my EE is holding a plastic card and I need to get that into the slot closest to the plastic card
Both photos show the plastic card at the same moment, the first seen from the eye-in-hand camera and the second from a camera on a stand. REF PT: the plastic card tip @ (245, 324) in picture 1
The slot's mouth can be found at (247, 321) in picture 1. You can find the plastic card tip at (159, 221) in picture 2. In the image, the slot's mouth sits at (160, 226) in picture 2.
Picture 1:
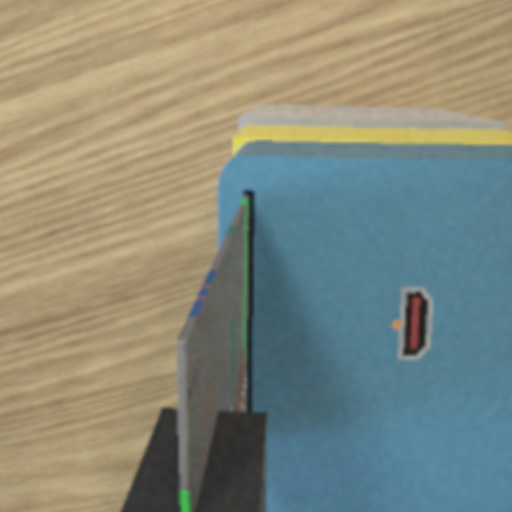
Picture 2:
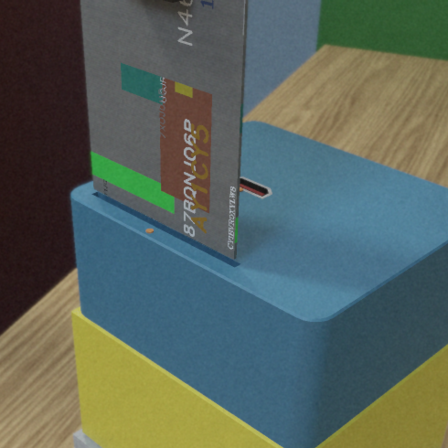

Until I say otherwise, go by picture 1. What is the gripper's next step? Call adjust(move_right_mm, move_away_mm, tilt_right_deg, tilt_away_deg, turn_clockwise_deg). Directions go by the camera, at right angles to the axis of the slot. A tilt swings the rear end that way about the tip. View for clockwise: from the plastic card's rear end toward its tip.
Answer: adjust(0.4, -0.1, 0, 0, 0)
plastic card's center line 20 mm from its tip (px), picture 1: (237, 358)
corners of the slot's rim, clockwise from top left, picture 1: (243, 190), (255, 190), (252, 440), (241, 439)
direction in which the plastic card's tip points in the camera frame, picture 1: [-0.01, 0.01, 1.00]
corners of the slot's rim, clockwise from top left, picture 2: (91, 194), (97, 191), (241, 263), (234, 267)
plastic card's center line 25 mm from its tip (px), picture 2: (158, 131)
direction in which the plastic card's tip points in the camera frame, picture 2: [0.01, 0.81, 0.59]
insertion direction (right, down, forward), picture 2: [0.00, 0.81, 0.59]
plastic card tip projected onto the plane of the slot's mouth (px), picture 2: (159, 226)
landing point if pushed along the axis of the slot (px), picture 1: (245, 321)
